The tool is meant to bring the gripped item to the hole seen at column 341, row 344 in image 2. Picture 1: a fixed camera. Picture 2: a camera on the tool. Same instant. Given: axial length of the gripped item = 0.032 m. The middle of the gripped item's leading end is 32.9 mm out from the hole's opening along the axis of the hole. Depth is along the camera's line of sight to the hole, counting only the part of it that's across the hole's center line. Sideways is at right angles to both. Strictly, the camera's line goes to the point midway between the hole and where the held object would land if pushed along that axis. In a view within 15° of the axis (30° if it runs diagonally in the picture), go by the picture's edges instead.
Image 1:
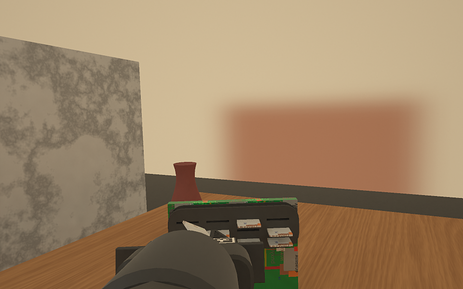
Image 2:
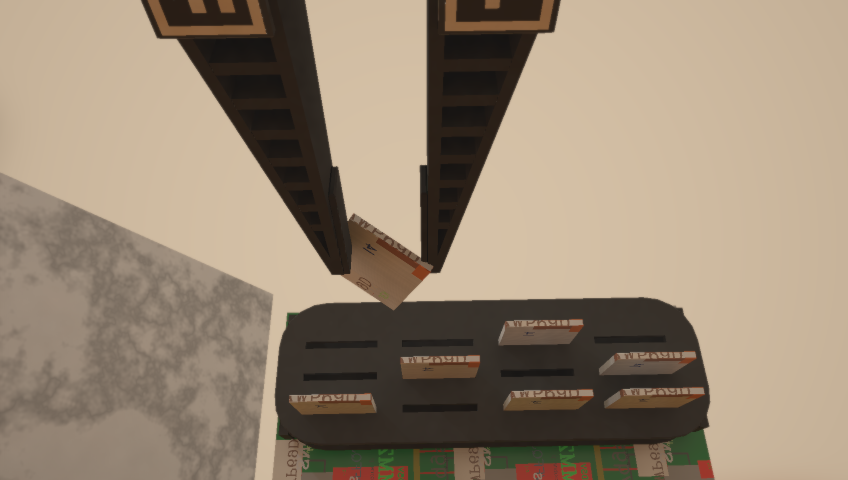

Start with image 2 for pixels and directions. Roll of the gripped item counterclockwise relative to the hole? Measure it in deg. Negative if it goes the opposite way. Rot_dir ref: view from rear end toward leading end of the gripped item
-29
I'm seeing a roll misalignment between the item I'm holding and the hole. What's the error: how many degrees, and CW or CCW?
29° CW
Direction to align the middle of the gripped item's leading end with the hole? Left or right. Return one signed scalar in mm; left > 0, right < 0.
+12
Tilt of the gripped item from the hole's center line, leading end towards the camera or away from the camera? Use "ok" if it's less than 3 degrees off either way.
away
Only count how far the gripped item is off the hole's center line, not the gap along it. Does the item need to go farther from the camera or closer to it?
Closer to the camera, by 4 mm.
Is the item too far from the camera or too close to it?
Too far from the camera, by 4 mm.
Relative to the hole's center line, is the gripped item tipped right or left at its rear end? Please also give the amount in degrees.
right, 17 degrees
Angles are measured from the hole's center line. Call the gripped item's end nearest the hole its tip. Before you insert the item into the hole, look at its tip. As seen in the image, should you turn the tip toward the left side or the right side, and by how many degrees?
The right side, 17 degrees
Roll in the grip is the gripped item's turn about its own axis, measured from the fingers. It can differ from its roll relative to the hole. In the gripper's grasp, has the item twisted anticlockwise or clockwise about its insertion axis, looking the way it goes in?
Clockwise
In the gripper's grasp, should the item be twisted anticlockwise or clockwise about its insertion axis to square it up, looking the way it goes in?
Anticlockwise
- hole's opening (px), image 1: [187, 222]
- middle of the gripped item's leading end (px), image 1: [193, 225]
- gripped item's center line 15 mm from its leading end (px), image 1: [197, 231]
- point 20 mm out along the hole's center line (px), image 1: [185, 229]
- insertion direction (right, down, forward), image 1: [-0.03, -0.09, 1.00]
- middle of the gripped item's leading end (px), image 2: [361, 285]
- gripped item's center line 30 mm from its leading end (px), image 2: [390, 245]
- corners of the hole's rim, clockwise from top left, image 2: [306, 341], [377, 340], [377, 347], [305, 348]
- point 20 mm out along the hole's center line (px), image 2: [333, 326]
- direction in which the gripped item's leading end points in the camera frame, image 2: [-0.33, 0.39, 0.86]
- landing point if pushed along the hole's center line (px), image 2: [370, 321]
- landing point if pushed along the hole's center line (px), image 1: [196, 215]
